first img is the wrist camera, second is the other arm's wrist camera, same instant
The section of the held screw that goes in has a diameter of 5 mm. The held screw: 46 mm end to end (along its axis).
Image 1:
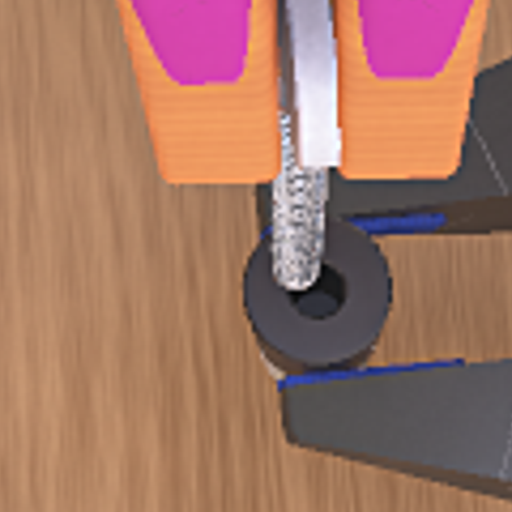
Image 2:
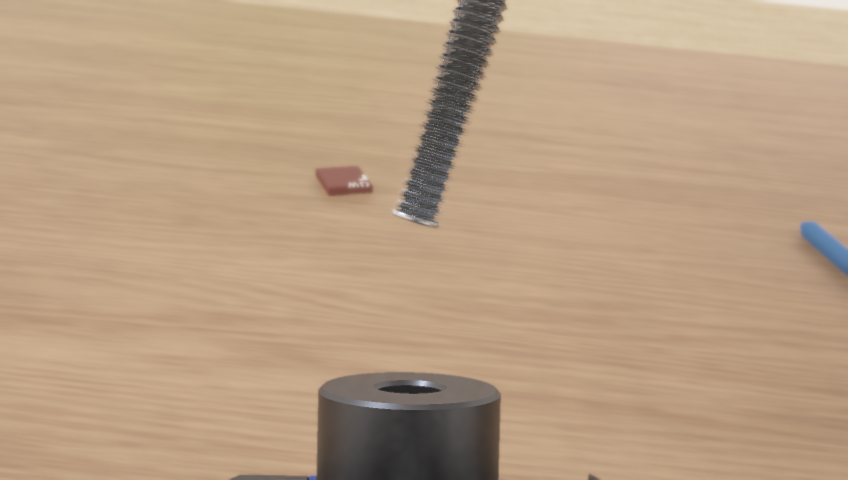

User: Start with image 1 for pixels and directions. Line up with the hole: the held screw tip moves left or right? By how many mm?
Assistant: right, 2.2 mm
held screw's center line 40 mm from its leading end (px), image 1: [304, 41]
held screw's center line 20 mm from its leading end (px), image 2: [477, 16]
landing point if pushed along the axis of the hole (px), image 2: [411, 382]
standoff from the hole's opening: 15.3 mm
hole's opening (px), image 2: [409, 386]
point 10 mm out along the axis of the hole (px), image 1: [317, 275]
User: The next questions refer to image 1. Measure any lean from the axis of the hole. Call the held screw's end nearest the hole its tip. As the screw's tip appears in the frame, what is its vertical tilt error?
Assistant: Tip tilted down
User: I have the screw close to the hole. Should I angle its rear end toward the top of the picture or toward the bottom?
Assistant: Bottom
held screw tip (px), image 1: [296, 268]
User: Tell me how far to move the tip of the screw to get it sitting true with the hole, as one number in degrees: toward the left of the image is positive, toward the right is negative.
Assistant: -2°
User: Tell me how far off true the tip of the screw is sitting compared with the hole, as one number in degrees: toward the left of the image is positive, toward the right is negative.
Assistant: 2°
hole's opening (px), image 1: [317, 288]
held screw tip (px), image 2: [415, 221]
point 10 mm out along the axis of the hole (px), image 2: [412, 279]
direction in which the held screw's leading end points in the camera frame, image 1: [-0.05, 0.33, 0.94]
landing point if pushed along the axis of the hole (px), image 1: [297, 290]
